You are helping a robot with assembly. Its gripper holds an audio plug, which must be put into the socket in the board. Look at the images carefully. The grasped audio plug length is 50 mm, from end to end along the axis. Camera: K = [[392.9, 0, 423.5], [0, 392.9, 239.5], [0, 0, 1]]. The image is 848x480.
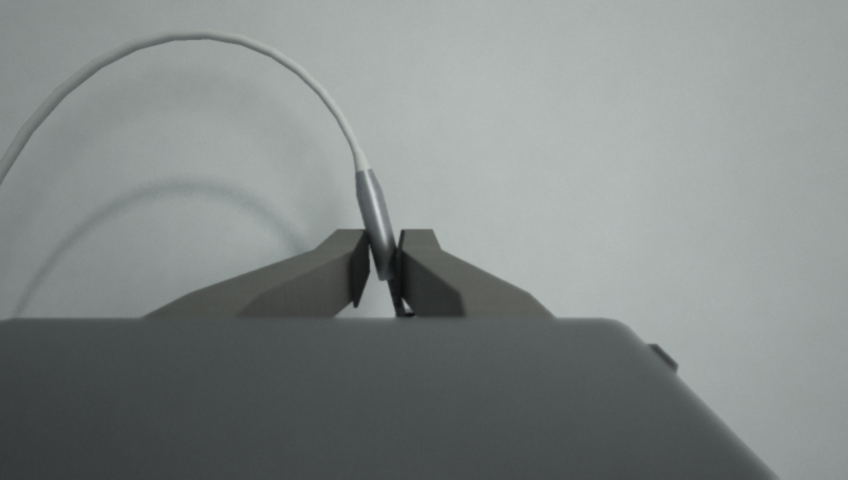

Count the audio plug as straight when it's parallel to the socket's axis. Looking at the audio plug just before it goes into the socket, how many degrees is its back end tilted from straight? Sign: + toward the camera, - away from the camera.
-9°
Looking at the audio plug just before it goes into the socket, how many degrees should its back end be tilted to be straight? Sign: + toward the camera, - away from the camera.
+9°
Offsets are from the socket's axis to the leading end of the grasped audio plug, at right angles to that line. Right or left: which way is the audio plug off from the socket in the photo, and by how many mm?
Left, 3 mm
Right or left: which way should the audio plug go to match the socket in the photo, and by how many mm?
Right, 3 mm
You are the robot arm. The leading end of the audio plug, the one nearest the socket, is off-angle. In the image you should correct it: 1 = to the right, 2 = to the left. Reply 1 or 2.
2
